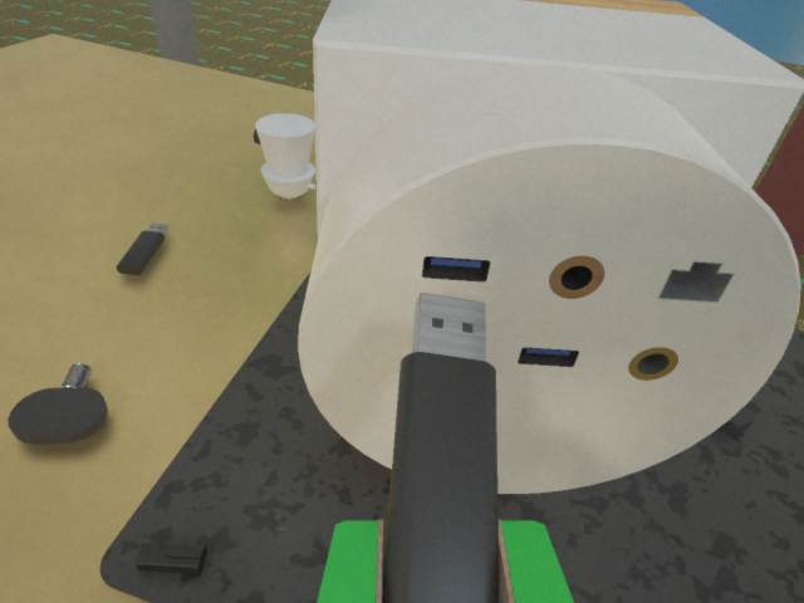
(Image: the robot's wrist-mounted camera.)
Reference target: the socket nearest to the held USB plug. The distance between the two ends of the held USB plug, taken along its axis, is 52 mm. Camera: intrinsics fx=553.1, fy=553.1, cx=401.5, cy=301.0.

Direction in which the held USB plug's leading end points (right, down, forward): [0.07, -0.86, 0.50]
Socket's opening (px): (455, 269)
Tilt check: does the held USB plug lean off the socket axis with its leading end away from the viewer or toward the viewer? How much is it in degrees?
Toward, 18.9 degrees
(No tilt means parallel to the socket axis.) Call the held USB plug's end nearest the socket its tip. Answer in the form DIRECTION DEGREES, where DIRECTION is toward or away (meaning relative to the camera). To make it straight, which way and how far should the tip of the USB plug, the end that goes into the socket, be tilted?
away 18.9
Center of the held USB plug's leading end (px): (450, 303)
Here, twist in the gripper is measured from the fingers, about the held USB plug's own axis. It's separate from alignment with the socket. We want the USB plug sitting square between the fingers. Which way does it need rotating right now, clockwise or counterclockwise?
It needs rotating counterclockwise, by 11.0°.
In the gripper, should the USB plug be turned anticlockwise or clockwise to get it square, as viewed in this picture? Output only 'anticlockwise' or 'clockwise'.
anticlockwise
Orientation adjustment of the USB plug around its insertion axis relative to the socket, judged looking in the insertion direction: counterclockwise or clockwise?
counterclockwise
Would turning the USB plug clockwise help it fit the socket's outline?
No.
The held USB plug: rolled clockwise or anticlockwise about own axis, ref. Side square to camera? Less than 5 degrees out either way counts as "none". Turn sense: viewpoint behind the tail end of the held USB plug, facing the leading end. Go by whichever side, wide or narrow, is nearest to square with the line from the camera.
Clockwise
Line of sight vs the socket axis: 37.1 degrees
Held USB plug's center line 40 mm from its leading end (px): (442, 544)
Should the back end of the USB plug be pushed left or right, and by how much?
Right, 6.0°
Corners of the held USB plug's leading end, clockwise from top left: (420, 291), (486, 302), (478, 314), (414, 303)
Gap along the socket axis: 9.6 mm
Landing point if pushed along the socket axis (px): (447, 270)
